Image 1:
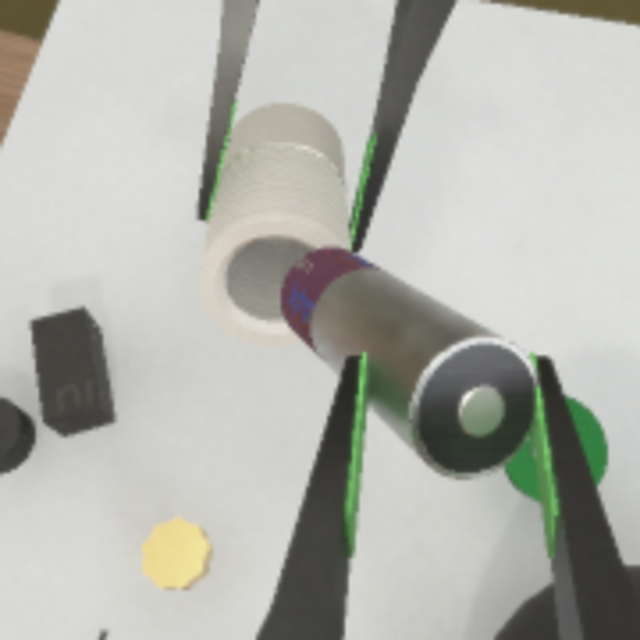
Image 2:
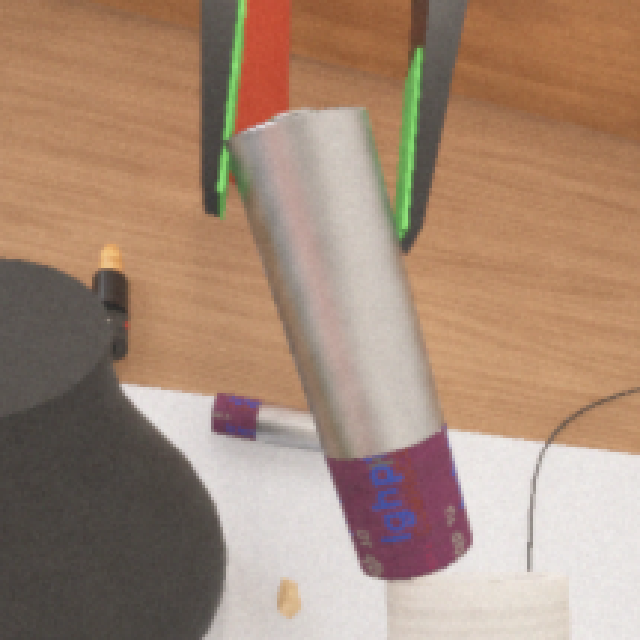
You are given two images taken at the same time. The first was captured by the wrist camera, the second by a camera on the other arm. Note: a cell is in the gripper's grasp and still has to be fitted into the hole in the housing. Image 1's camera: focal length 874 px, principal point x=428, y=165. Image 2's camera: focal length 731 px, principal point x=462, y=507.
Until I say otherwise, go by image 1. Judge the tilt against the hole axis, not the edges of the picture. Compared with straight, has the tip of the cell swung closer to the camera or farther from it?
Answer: farther
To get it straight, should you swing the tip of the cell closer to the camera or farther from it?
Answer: closer
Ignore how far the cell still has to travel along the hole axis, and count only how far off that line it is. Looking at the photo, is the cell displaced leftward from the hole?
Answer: No
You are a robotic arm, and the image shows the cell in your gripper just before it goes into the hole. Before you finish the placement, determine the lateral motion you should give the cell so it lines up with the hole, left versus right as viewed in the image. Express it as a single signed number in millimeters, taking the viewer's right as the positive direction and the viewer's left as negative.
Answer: -11.1 mm
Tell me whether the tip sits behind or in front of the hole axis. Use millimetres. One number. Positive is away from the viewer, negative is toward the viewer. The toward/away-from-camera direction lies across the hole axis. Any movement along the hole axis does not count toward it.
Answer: -1.4
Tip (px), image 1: x=327, y=294
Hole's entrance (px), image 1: x=276, y=286
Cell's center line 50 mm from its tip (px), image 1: x=421, y=365
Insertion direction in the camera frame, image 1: [-0.12, -0.46, 0.88]
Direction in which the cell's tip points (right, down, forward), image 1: [-0.41, -0.10, 0.91]
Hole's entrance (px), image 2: x=476, y=577
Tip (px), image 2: x=417, y=551
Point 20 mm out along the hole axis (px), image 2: x=473, y=469
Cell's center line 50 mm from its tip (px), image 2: x=336, y=268
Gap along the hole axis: 5.3 mm
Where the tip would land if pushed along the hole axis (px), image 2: x=418, y=581
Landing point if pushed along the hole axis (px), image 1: x=327, y=280
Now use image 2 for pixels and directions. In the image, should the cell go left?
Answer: No
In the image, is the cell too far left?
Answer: Yes
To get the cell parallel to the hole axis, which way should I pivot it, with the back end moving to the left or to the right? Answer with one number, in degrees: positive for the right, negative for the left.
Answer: 11.9
